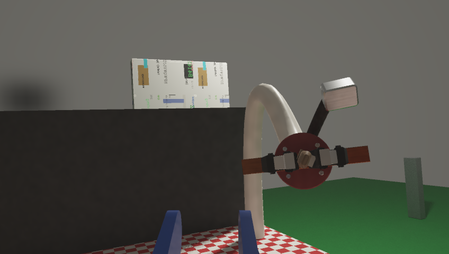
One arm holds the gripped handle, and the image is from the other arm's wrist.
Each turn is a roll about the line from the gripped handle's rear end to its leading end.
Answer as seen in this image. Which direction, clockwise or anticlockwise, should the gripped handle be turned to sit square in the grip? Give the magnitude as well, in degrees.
Anticlockwise, 30°
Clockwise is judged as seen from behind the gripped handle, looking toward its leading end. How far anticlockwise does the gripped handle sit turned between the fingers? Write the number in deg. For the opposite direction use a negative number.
30
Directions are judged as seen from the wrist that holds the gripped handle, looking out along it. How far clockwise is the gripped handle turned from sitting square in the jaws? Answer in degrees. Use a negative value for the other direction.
-30
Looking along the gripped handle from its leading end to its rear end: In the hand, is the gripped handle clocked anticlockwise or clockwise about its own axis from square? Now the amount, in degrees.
Clockwise, 30°
